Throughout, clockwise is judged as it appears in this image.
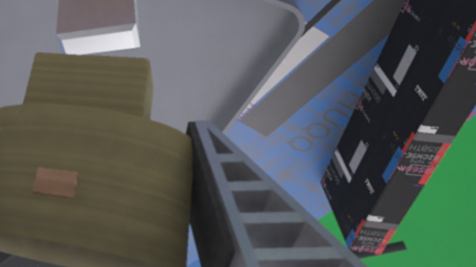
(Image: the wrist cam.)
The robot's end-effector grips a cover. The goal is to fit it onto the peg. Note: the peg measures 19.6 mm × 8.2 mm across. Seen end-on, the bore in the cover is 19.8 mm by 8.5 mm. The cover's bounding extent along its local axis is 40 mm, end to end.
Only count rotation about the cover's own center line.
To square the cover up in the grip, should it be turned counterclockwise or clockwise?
Clockwise
